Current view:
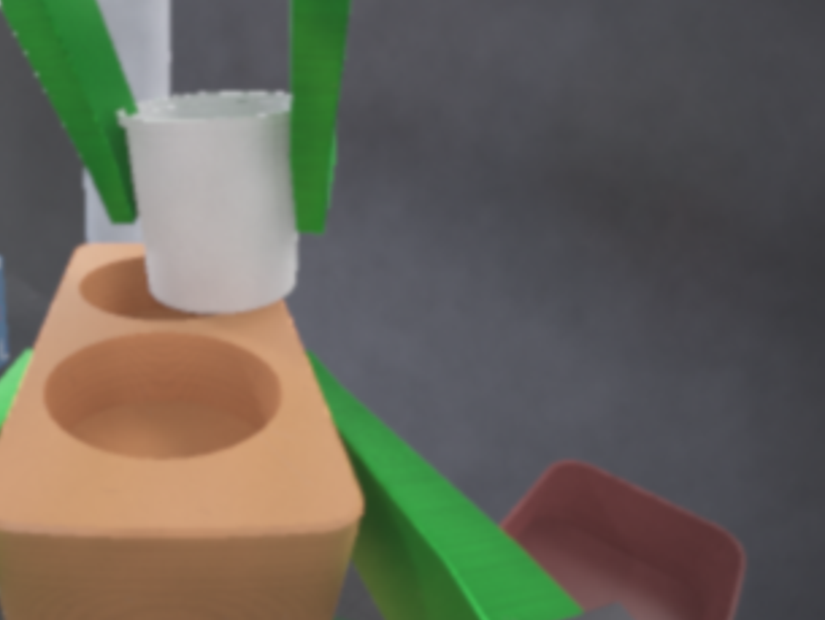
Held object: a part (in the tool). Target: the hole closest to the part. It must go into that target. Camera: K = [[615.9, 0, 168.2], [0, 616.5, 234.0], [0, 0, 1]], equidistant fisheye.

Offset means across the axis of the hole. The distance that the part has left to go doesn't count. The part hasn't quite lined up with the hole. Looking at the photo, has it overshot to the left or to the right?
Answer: It has overshot to the right.

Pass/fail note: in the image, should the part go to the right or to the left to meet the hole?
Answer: To the left

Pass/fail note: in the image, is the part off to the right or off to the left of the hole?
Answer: Off to the right

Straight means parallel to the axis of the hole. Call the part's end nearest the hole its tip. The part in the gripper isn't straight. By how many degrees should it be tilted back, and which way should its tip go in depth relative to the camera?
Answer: 2°, tip toward the camera

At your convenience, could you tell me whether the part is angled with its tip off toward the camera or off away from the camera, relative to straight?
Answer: Away

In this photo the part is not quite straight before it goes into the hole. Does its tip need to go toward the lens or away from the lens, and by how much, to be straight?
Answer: Toward the lens, 2°

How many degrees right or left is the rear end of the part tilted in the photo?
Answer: 4° left.
